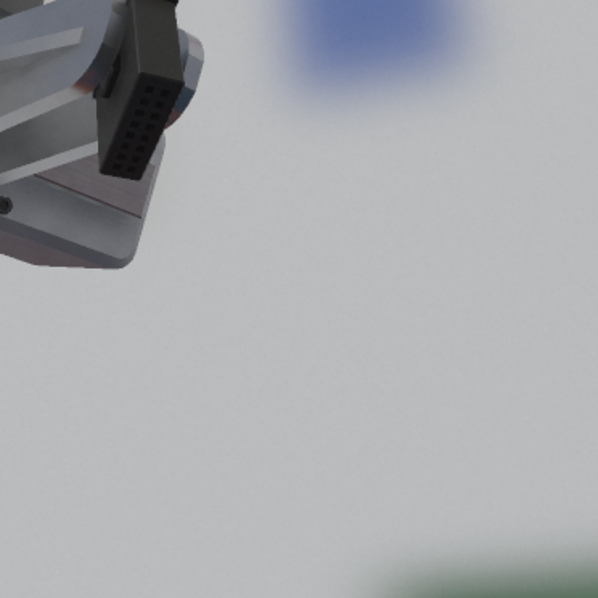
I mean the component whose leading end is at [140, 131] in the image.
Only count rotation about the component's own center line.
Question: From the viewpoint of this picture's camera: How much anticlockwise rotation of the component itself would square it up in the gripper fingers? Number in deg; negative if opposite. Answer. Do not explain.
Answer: -17.5
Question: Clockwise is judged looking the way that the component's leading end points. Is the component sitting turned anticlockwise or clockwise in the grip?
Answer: clockwise
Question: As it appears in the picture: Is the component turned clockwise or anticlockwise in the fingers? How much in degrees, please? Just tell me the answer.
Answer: anticlockwise, 17.5°
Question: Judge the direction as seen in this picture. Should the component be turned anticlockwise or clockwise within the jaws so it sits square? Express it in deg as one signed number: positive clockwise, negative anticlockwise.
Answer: +17.5
